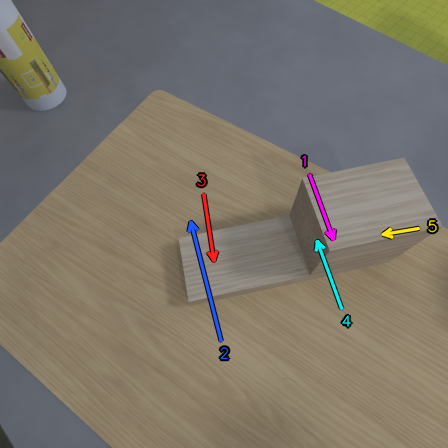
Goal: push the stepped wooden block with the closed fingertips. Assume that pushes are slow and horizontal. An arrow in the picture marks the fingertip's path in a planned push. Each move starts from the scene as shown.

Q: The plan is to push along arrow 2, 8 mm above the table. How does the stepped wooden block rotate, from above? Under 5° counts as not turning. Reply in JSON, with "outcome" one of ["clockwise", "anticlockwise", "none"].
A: {"outcome": "clockwise"}

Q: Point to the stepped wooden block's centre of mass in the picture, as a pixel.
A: (323, 233)

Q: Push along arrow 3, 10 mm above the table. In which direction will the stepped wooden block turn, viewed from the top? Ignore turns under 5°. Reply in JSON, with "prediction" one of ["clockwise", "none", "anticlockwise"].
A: {"prediction": "anticlockwise"}
